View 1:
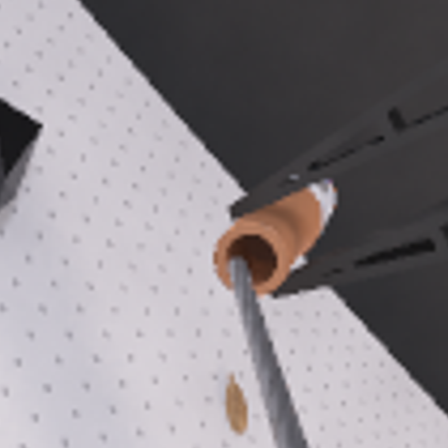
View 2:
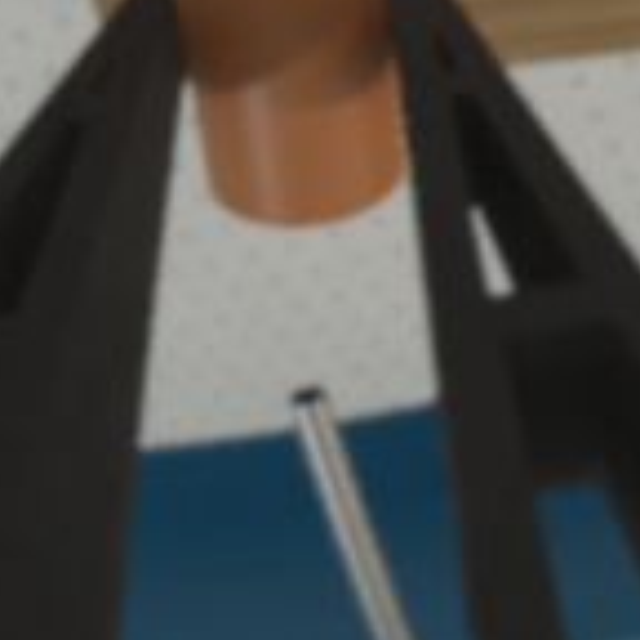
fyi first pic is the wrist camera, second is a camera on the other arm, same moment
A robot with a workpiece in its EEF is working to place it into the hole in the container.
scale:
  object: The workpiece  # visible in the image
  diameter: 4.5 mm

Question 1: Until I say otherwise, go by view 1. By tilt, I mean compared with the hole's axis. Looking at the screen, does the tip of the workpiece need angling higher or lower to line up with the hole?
Lower
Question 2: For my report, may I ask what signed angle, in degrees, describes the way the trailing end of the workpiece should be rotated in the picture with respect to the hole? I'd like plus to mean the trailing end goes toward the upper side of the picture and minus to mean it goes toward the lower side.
+2.0°
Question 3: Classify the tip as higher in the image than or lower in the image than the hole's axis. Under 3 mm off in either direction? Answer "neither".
Higher
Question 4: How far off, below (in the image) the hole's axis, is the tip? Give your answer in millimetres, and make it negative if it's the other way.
-4.7
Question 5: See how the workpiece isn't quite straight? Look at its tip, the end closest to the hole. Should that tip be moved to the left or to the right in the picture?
Right
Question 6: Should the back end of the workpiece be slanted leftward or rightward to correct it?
It should be slanted leftward.
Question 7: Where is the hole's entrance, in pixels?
(250, 260)
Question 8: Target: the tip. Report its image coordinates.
(237, 266)
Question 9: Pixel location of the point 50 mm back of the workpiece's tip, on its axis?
(256, 330)
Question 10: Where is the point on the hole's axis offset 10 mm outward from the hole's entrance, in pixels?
(244, 268)
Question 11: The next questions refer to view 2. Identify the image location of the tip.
(306, 395)
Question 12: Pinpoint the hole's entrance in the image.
(306, 174)
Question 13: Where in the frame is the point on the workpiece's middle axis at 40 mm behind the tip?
(388, 625)
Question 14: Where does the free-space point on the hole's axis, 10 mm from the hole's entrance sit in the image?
(317, 249)
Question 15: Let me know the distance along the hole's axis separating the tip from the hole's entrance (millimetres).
29.2 mm
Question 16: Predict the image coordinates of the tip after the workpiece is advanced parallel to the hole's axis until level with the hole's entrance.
(271, 196)
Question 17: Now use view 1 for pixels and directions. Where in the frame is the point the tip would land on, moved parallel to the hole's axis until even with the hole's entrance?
(257, 242)
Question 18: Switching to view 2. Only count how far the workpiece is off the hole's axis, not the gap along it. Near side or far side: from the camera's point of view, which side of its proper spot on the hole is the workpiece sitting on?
Near side
